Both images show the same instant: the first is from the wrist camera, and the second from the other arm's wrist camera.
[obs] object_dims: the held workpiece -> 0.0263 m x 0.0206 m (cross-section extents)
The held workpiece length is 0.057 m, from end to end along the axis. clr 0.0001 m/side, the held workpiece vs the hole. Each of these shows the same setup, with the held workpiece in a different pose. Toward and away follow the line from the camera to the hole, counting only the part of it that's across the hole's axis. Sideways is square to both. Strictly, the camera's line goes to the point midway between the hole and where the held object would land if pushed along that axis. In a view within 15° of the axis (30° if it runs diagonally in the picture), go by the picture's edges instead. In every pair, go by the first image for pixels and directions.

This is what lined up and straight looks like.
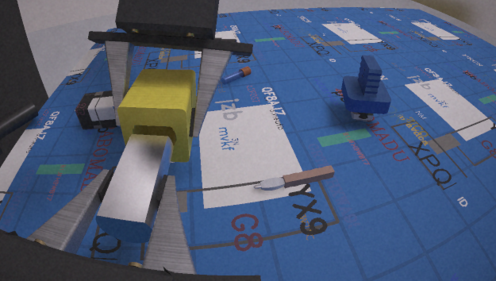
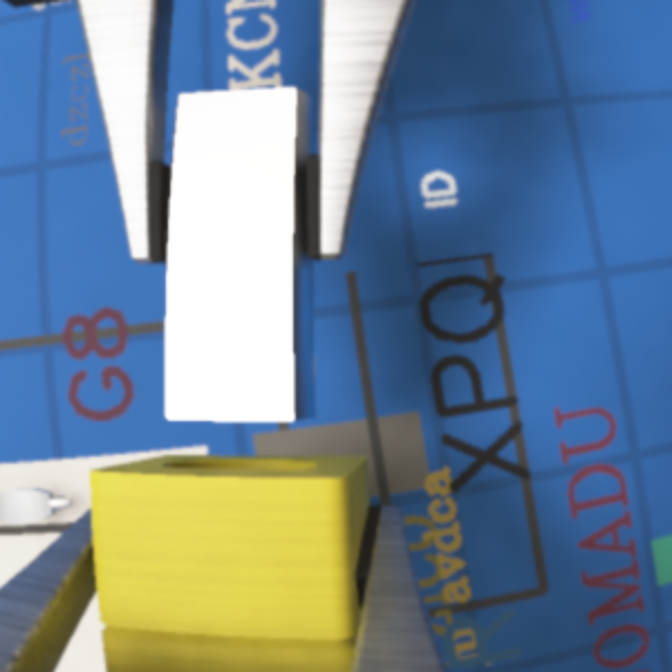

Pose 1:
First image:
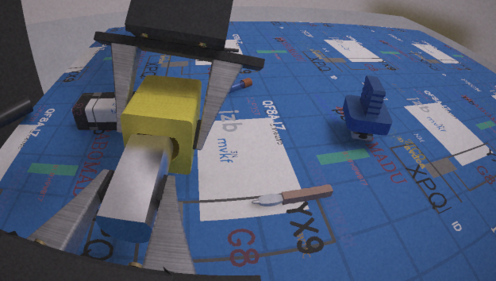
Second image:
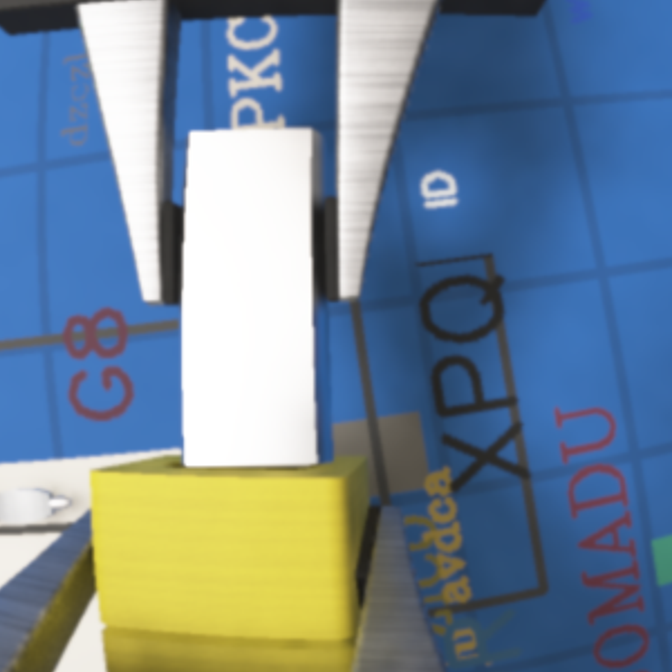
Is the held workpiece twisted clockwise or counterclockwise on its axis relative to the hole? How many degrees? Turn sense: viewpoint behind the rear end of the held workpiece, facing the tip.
counterclockwise, 4 degrees
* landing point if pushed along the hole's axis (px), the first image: (151, 144)
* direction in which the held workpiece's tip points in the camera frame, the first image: [0.03, -0.49, 0.87]
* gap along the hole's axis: 0.6 mm

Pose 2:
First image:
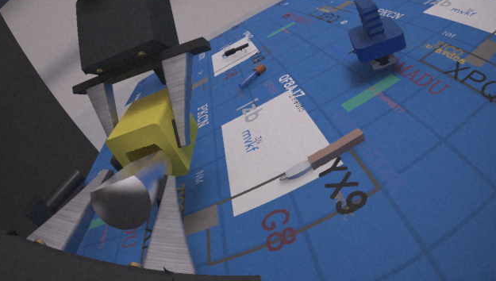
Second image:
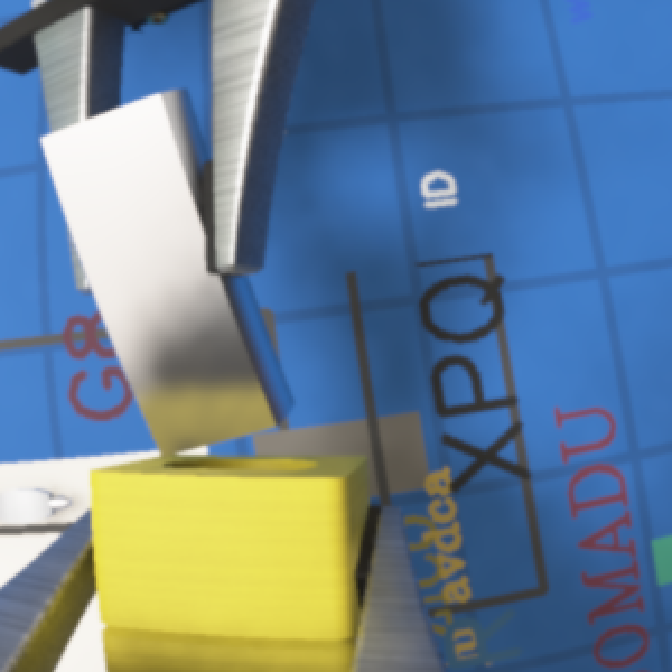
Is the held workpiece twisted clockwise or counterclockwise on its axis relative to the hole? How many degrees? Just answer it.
counterclockwise, 1 degree
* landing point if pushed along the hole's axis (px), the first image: (153, 160)
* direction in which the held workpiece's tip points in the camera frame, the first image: [-0.02, 0.04, 1.00]
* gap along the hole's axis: 7.0 mm

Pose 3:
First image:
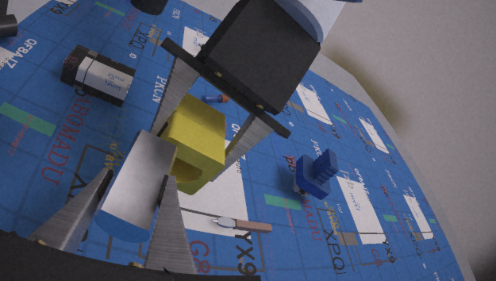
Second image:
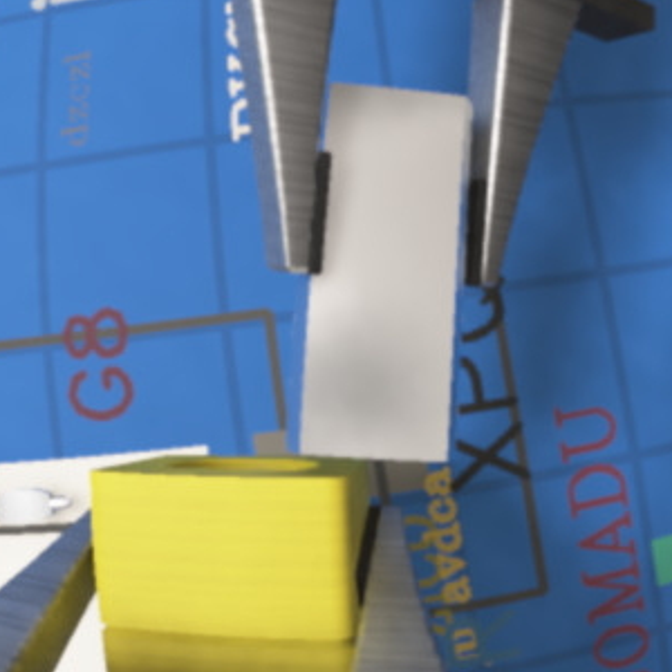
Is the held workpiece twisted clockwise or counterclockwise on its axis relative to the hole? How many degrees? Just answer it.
counterclockwise, 8 degrees
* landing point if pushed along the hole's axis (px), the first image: (156, 142)
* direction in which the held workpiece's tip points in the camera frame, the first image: [0.10, -0.47, 0.88]
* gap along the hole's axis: 2.7 mm

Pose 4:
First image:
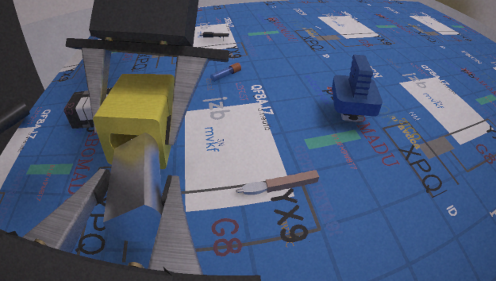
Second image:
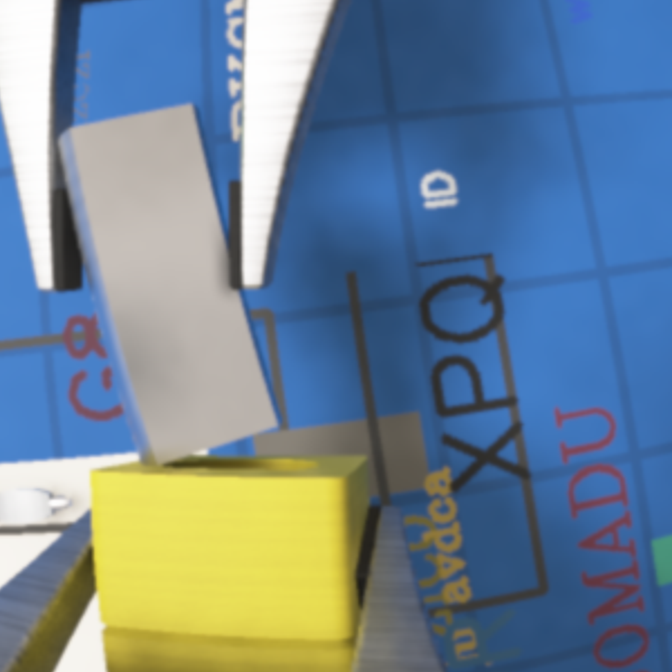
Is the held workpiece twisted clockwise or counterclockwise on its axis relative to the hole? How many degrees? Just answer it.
counterclockwise, 25 degrees
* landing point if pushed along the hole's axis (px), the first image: (138, 145)
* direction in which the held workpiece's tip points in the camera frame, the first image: [-0.22, -0.37, 0.90]
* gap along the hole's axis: 4.1 mm

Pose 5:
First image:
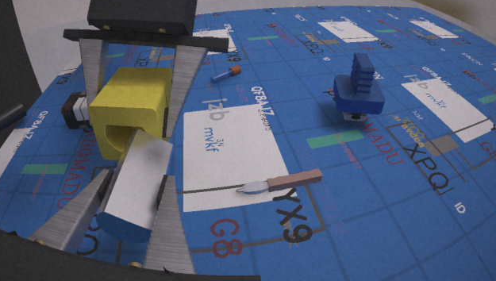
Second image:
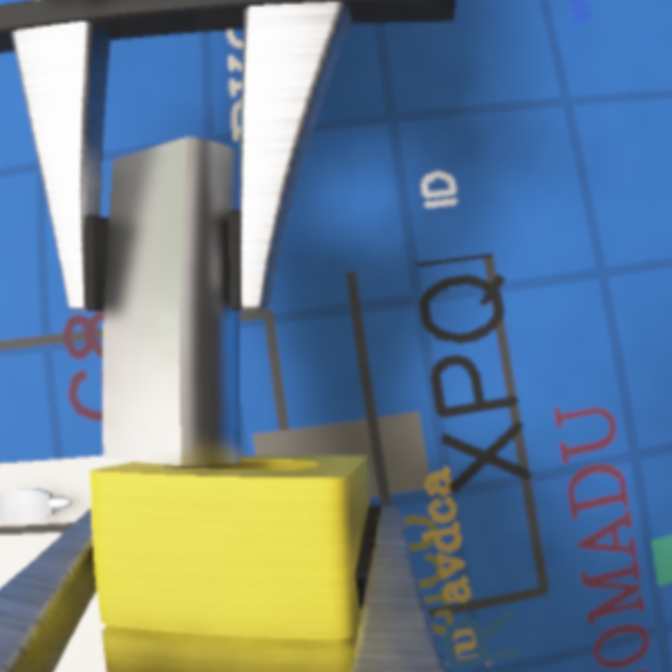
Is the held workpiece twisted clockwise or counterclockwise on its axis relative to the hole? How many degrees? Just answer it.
clockwise, 28 degrees
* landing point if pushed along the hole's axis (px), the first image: (151, 145)
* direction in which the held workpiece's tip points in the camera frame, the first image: [0.03, -0.49, 0.87]
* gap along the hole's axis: 0.1 mm
